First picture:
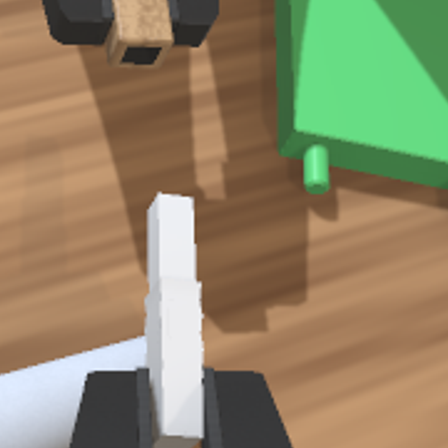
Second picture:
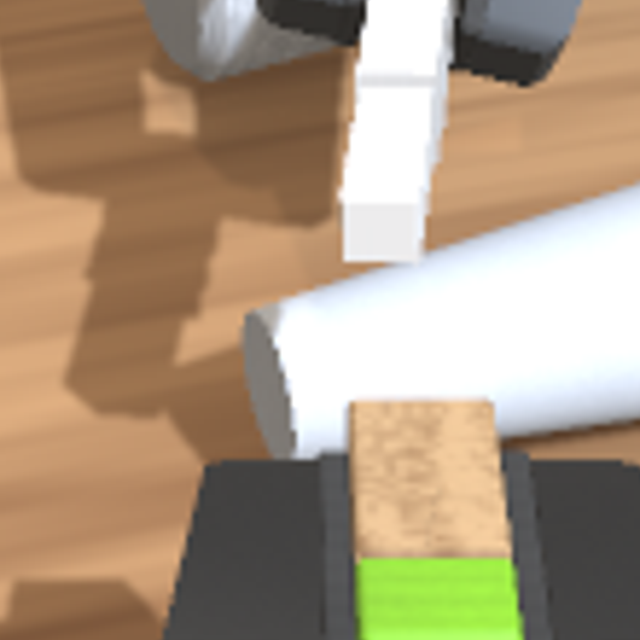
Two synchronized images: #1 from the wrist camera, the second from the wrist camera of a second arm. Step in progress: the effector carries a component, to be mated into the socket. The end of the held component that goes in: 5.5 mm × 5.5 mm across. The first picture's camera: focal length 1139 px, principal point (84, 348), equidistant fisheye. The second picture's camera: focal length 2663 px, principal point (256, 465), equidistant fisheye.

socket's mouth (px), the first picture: (140, 55)
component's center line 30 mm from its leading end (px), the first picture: (174, 389)
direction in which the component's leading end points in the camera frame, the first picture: [0.01, -0.93, 0.36]
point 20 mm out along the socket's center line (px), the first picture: (155, 167)

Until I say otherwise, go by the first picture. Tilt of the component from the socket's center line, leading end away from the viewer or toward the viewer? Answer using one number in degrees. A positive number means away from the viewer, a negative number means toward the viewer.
7

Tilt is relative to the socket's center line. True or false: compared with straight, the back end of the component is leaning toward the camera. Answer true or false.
true
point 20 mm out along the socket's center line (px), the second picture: (403, 285)
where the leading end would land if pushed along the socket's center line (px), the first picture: (149, 54)
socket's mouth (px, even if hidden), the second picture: (417, 454)
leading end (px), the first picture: (170, 203)

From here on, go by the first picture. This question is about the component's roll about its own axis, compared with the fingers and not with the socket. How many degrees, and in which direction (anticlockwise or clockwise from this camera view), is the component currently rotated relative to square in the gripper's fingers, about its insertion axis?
15°, clockwise
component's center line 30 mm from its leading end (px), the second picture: (412, 14)
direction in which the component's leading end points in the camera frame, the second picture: [-0.13, 0.65, -0.75]

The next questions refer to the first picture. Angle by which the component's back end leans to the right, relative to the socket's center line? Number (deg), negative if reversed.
-5

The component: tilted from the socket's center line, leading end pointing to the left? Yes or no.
no
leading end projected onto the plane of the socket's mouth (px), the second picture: (396, 447)
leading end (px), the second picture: (380, 232)

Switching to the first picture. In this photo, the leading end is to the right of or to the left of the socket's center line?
right

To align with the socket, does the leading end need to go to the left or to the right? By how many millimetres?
left, 1.5 mm
